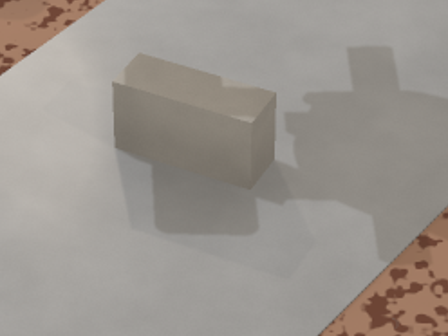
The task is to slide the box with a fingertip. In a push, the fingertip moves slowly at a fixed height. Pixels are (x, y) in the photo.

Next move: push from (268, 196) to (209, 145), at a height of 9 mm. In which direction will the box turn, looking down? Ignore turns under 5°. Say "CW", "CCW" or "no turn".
CCW
